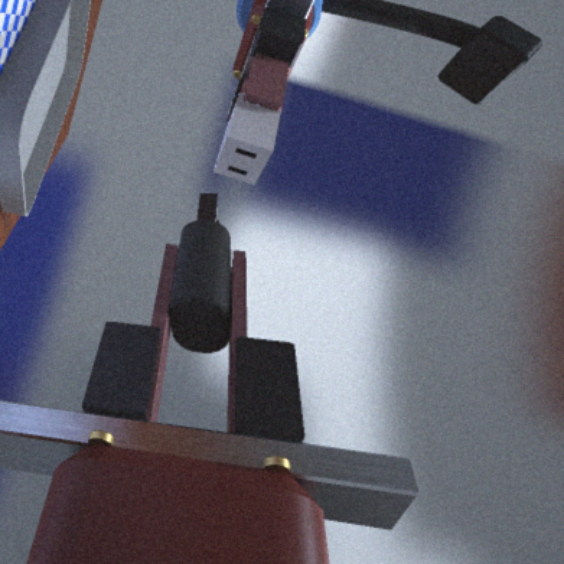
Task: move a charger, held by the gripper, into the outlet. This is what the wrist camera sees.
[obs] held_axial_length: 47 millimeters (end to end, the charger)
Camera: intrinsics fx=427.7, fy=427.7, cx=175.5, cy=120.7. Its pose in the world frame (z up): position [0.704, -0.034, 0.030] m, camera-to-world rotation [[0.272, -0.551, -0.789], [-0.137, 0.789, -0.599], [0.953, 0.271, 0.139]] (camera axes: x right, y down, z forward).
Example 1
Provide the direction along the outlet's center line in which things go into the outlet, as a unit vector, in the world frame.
[0.00, -0.99, 0.16]

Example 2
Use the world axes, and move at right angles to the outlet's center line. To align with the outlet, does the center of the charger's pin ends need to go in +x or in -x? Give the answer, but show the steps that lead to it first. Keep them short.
Move right ≈ 7.0 mm, along [0.24, 0.16, 0.96]
Move away from the camera ≈ -3.3 mm, along [-0.97, 0.04, 0.24]
x: 7.0 × 0.24 + -3.3 × -0.97 = 4.9 mm
Answer: +x

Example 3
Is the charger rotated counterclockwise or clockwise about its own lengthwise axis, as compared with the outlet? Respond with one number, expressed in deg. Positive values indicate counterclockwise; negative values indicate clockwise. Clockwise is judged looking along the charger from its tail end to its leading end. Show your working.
Across its leading end, its midline runs from [201, 207] to [218, 207]
Matched to the outlet, that would run from [201, 205] to [218, 209]
So it's rolled about 17° counterclockwise
Answer: 17

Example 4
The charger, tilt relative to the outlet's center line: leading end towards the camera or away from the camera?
Away

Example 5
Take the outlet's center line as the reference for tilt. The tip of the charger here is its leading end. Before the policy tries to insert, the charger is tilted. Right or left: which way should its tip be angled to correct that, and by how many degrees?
Right, 8 degrees

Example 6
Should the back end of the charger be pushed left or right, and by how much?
Left, 8°

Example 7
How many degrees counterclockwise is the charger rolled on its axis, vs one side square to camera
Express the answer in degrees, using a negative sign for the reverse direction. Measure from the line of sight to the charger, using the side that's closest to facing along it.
7

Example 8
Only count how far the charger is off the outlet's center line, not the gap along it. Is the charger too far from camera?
Yes

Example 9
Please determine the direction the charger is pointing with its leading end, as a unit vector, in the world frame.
[-0.34, -0.93, 0.10]
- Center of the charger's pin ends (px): [209, 207]
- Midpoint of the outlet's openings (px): [241, 162]
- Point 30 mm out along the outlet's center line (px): [224, 231]
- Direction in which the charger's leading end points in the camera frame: [0.13, -0.52, 0.84]
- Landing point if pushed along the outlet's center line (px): [222, 162]
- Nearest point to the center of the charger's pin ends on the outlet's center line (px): [229, 208]
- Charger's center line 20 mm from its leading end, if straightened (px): [195, 259]
